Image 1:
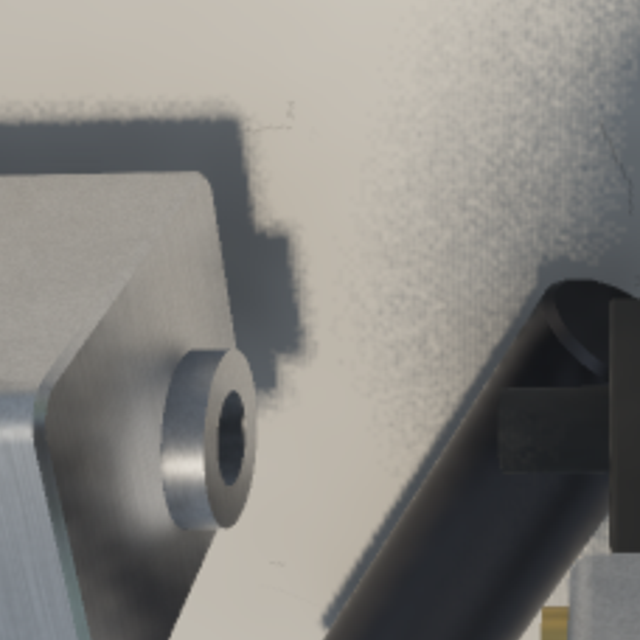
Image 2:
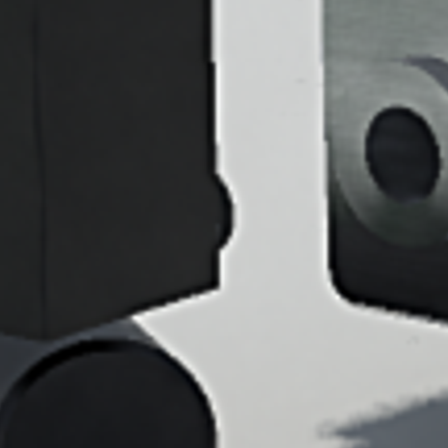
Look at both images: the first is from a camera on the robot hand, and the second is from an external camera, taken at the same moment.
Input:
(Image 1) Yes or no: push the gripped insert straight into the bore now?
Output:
Yes. It's lined up and straight, so push it straight in.

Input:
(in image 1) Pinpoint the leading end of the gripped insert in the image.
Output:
(502, 430)

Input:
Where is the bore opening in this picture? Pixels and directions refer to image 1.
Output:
(231, 437)

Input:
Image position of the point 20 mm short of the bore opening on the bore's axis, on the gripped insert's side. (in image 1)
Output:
(430, 434)

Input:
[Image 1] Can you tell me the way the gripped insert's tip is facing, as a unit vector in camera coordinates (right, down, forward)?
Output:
[-1.00, 0.02, 0.02]

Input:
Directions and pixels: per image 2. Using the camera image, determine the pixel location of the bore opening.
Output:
(402, 155)

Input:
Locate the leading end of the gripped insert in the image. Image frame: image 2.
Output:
(199, 209)

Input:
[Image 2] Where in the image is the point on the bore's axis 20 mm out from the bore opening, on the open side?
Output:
(255, 191)

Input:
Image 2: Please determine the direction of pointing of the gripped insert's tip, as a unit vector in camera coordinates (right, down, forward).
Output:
[0.54, -0.20, 0.82]

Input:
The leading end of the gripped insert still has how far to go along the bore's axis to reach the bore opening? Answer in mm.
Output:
27.3 mm

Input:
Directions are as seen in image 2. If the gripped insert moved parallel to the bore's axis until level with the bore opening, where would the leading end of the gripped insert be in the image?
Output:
(402, 158)

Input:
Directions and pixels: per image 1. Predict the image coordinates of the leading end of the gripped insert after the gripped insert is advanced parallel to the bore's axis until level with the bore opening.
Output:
(232, 435)
